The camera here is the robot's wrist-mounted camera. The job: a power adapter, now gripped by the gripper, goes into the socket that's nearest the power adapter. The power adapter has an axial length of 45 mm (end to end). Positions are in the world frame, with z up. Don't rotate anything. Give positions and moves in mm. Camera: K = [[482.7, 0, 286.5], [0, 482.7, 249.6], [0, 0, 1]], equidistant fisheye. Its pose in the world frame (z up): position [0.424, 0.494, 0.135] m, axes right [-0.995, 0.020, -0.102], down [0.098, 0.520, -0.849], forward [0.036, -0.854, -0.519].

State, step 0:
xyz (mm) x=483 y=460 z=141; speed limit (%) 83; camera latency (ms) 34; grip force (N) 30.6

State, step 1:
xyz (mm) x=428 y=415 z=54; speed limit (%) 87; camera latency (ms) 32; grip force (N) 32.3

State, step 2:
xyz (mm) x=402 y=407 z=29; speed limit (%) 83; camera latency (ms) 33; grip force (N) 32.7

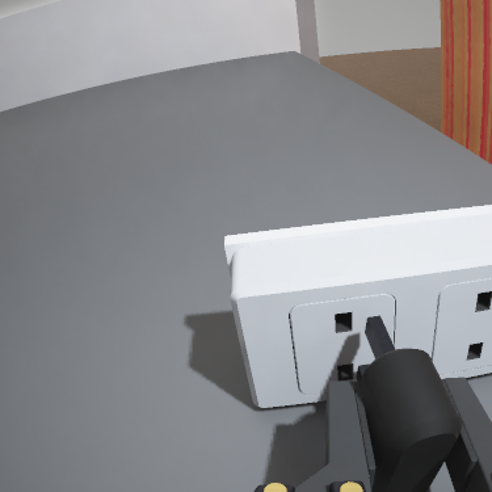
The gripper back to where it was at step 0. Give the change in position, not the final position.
x=81 y=53 z=112
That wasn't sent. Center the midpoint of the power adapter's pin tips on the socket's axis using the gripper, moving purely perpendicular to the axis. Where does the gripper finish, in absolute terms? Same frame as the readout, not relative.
x=408 y=407 z=26
